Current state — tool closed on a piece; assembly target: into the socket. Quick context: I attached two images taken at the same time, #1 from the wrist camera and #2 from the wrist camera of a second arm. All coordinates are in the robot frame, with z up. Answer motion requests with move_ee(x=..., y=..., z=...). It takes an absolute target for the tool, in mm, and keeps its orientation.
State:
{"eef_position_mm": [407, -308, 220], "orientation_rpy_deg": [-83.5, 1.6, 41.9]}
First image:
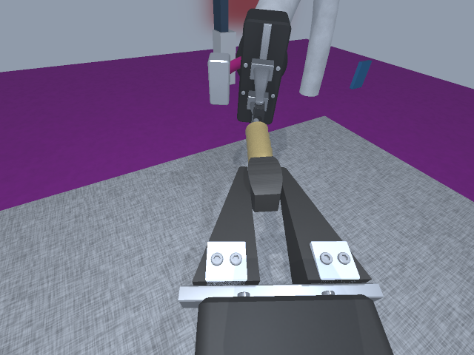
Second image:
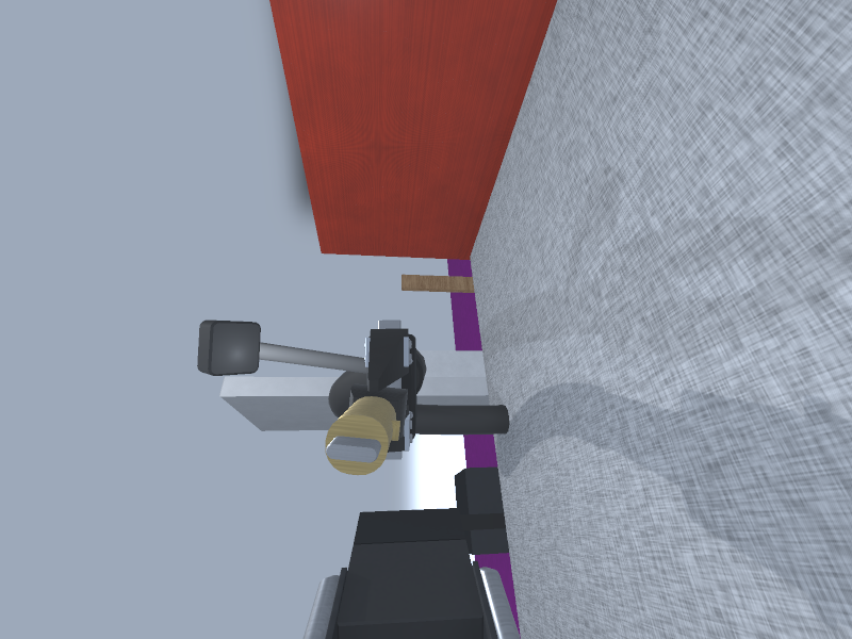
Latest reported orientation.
[-83.5, 1.6, 41.9]
